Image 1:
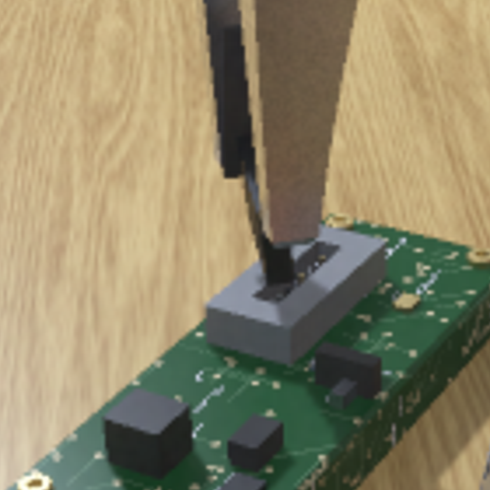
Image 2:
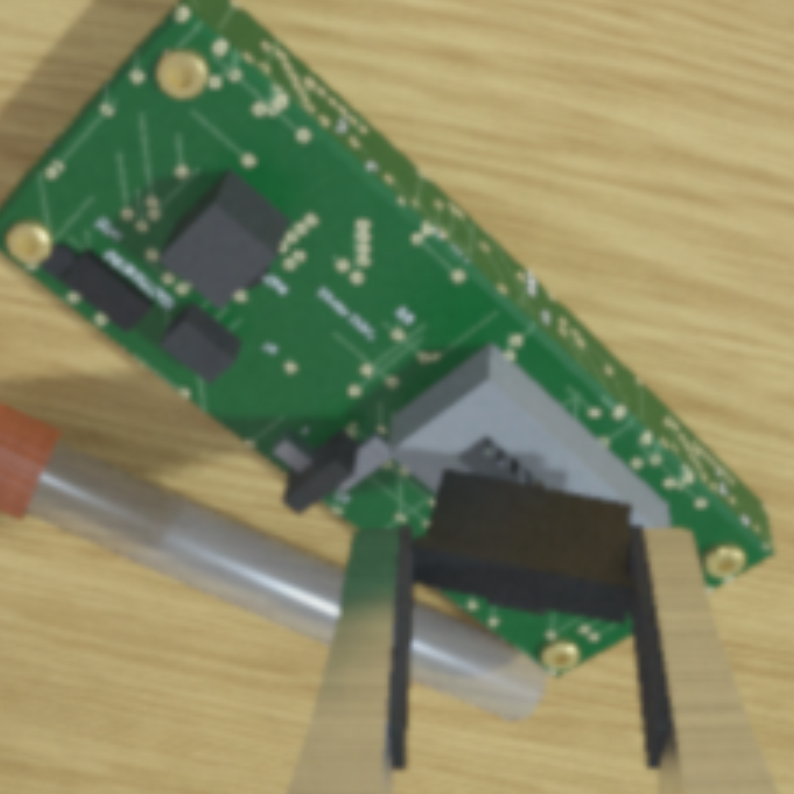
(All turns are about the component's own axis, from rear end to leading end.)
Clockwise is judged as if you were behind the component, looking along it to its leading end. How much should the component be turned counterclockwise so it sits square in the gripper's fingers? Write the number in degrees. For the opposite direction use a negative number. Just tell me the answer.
8
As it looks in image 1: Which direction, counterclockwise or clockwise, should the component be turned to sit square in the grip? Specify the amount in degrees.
Counterclockwise, 8°
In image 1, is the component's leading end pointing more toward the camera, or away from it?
Away
